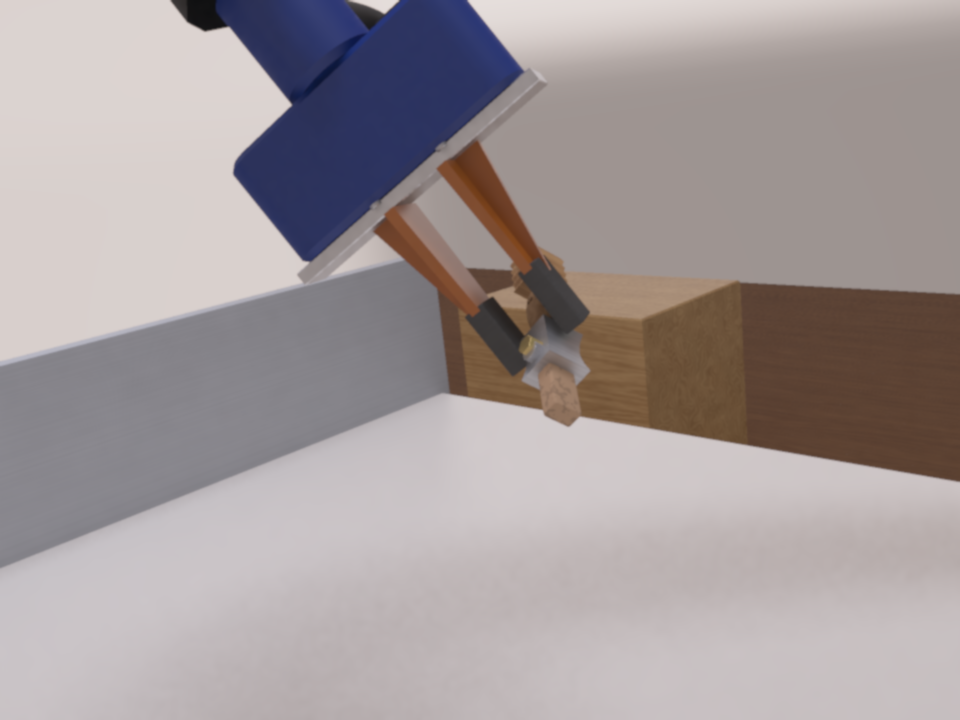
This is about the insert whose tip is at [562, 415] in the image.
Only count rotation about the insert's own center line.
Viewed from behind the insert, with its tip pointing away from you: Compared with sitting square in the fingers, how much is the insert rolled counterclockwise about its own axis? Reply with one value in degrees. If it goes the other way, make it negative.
-16

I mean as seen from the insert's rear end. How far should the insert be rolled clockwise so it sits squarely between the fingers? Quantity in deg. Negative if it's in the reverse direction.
-16

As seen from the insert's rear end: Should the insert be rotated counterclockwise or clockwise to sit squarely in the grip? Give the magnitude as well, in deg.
counterclockwise, 16°

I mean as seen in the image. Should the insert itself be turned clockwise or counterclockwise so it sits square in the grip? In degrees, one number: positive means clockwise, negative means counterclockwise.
16
